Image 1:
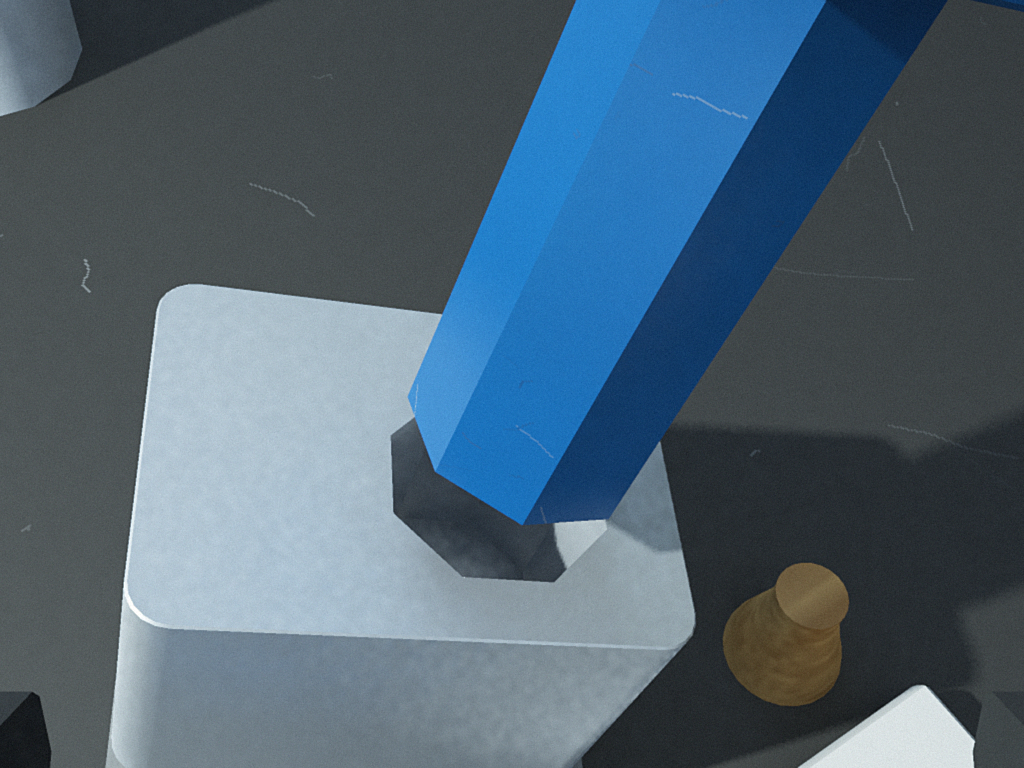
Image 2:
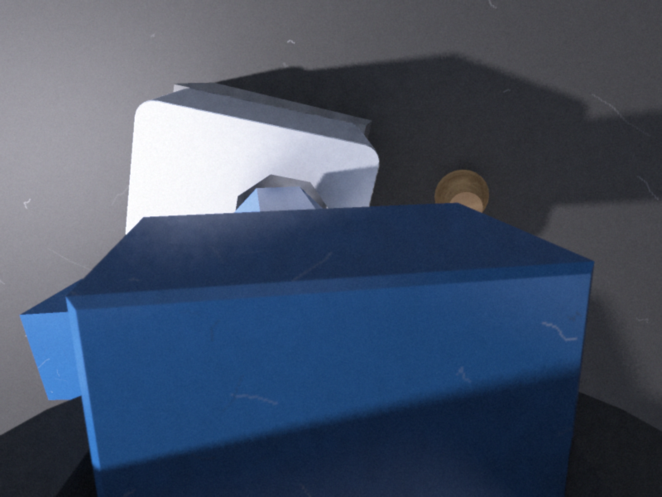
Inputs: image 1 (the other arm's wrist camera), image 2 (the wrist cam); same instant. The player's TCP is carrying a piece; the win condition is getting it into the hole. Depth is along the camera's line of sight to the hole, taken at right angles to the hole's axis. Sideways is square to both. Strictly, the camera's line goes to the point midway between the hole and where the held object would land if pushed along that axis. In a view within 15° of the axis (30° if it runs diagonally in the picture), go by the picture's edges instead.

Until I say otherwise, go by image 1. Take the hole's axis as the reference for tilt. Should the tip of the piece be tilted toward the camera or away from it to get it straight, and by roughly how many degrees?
Away from the camera, 9°

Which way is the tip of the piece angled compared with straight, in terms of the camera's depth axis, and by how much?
Toward the camera, 9°

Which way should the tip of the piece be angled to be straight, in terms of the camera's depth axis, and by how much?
Away from the camera, 9°
